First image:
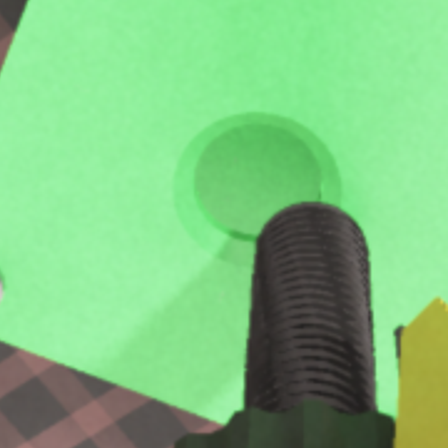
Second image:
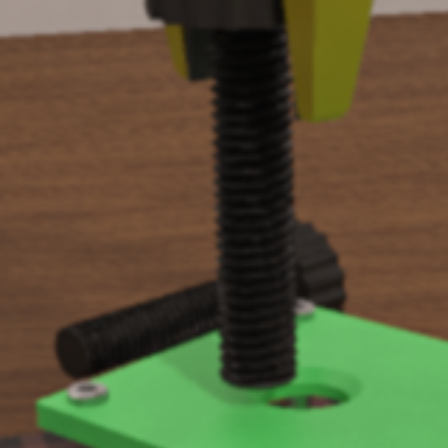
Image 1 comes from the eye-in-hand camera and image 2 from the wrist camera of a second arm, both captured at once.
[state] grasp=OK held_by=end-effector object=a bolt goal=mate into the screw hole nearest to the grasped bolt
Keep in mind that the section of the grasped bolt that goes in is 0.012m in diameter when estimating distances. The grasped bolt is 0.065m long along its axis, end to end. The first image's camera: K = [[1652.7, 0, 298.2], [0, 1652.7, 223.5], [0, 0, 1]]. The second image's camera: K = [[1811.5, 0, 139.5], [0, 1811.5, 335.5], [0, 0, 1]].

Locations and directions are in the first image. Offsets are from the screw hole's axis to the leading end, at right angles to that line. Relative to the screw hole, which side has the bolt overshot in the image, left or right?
Right
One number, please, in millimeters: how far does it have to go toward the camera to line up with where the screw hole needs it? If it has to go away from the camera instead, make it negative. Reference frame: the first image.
+5 mm
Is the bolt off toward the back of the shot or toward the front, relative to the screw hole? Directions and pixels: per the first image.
Toward the back
